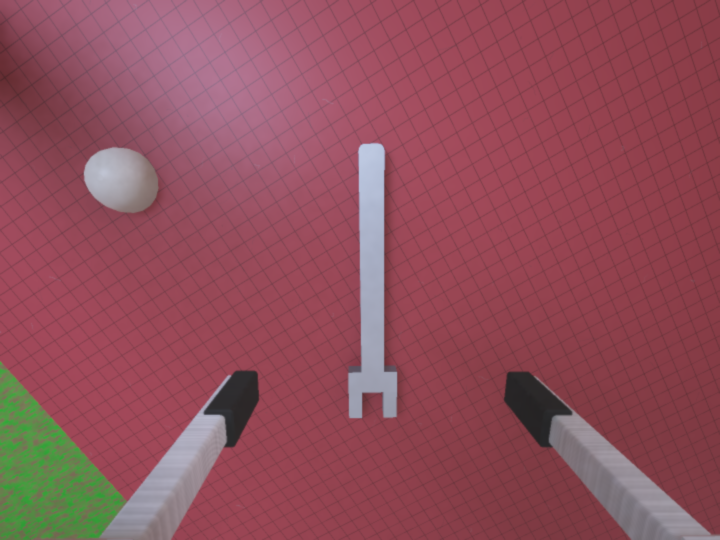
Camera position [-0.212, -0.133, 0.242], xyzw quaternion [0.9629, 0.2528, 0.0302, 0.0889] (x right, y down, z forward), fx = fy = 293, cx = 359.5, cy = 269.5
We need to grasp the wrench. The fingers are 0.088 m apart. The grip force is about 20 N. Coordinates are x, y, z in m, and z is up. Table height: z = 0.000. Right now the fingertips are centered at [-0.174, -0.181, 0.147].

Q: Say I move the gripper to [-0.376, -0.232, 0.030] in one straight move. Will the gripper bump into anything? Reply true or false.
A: false
